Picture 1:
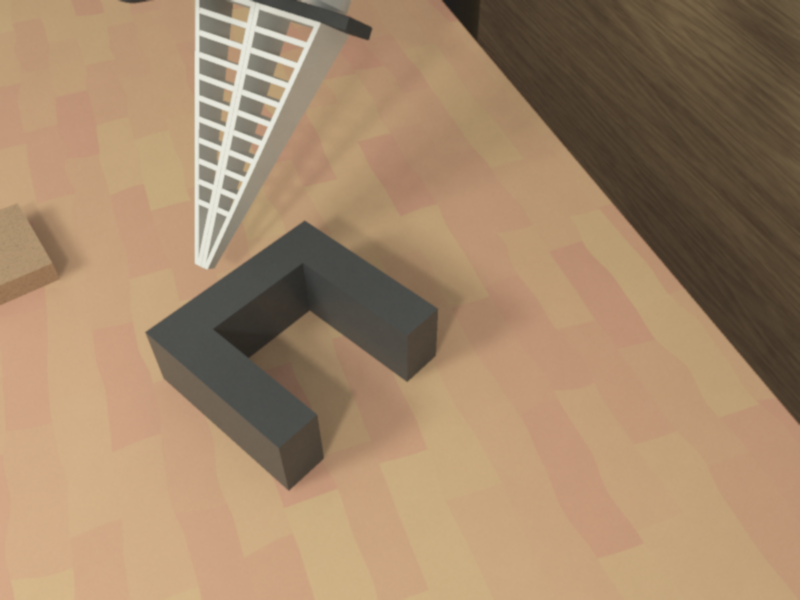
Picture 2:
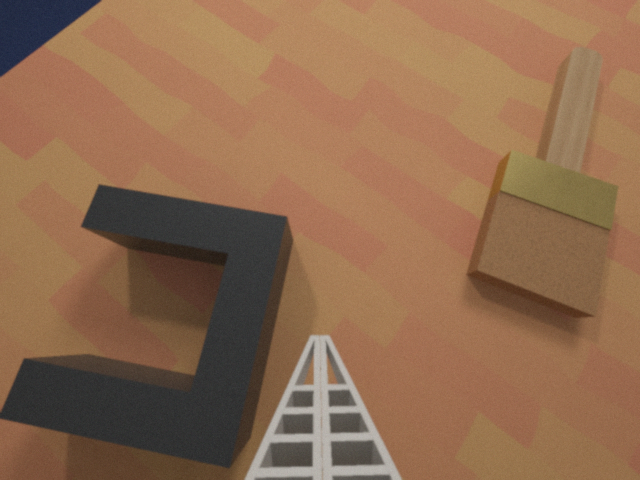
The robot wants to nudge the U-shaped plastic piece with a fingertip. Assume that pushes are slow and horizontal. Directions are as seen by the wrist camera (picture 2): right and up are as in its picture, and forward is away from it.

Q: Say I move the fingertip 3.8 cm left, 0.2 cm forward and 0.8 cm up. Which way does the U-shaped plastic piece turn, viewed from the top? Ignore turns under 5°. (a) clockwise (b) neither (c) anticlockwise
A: b
